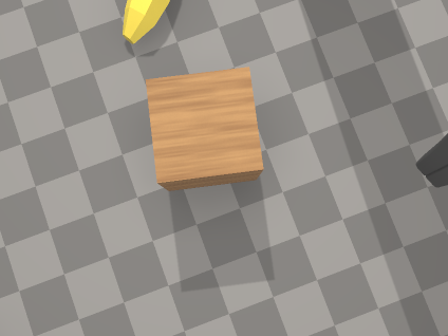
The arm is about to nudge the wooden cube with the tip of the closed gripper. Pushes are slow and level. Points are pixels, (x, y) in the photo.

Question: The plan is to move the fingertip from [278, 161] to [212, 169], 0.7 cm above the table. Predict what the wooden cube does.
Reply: It slides, and turns clockwise by about 20° (seen from above).
